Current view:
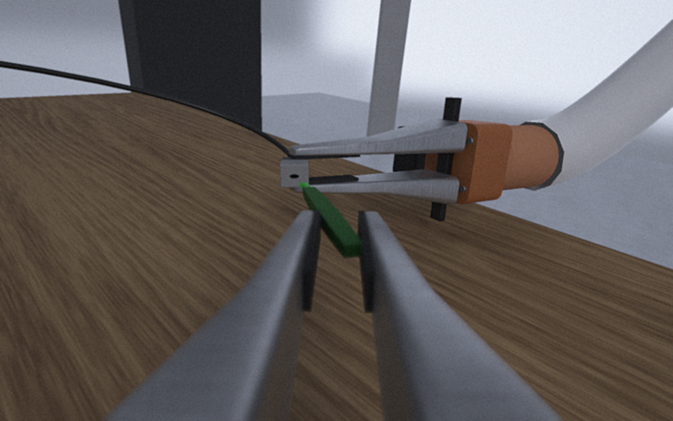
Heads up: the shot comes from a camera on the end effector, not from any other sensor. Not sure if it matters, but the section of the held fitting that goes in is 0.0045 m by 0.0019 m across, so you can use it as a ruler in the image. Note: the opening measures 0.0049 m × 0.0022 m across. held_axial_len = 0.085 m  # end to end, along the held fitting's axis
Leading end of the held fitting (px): (303, 184)
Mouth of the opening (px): (294, 176)
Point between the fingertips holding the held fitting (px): (339, 225)
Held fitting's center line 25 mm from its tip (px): (313, 196)
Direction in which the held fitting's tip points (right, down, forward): [-0.24, -0.28, 0.93]
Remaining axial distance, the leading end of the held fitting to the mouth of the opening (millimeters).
Unclear when looking along the axis: probably 14 to 36 mm. A side view would help.
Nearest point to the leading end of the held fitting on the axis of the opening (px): (292, 188)
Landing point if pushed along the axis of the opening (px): (304, 172)
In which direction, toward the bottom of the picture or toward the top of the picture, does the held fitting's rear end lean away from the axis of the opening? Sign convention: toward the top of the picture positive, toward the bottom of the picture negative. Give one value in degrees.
2
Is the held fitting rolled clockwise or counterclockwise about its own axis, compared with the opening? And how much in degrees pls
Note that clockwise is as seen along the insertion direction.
Unclear from this view: probably between 13° clockwise and 15° counterclockwise. A closer look or another angle would help.
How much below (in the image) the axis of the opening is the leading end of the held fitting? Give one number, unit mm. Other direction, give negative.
-2.2
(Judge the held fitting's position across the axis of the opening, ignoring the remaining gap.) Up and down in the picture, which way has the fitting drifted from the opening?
Up
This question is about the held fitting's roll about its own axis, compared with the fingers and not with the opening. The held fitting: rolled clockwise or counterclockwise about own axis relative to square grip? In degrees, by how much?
Can't tell exactly from this view: somewhere between 22° clockwise and 7° counterclockwise. A closer look or another angle would help.
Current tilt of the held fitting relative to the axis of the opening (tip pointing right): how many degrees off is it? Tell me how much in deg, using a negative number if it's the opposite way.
-10
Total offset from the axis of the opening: 5.8 mm
